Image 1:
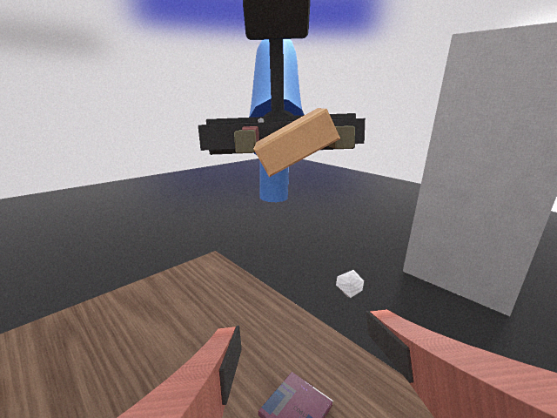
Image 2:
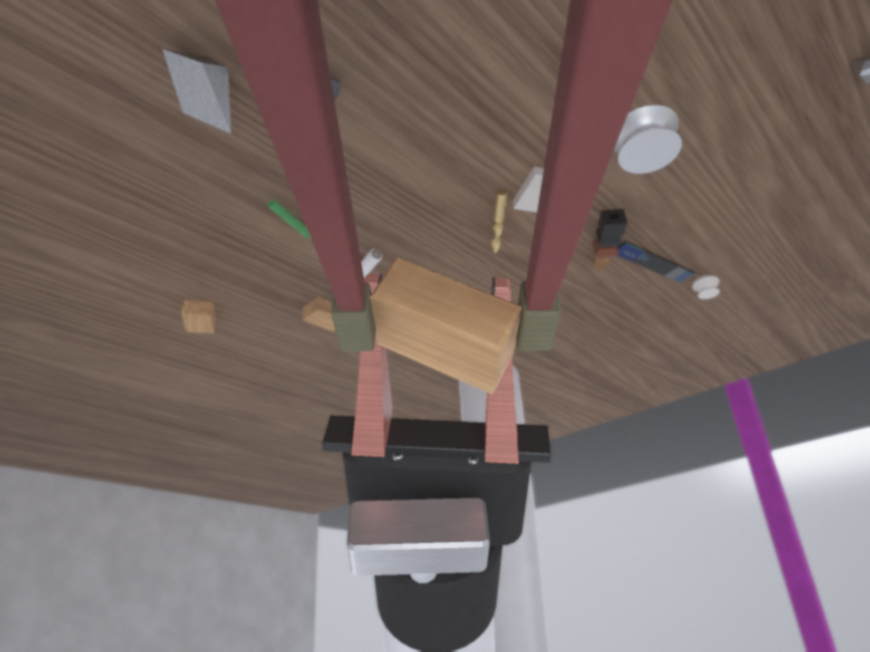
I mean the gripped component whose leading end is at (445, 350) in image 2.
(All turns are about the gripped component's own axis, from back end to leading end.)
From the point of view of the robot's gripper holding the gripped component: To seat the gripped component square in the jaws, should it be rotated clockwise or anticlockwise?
Anticlockwise
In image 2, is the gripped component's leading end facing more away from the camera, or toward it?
Away
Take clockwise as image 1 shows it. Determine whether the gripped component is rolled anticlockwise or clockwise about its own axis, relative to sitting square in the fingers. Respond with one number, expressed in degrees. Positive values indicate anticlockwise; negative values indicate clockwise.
+26
